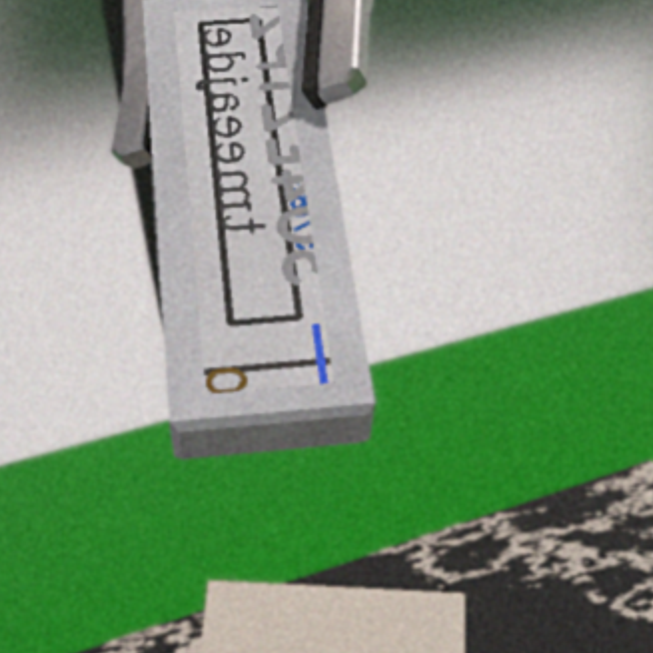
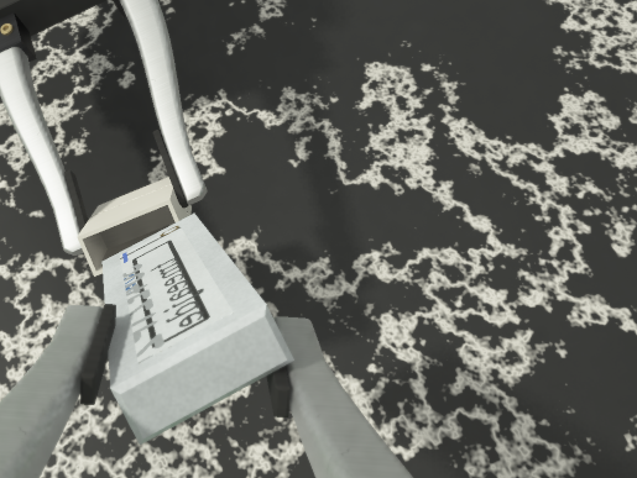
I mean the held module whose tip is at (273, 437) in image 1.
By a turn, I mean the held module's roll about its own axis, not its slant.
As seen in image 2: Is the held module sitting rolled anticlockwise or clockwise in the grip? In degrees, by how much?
29° anticlockwise
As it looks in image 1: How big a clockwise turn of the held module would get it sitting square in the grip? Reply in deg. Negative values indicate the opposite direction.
-29
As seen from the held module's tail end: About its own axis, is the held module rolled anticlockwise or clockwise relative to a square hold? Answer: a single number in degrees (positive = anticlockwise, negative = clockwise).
29
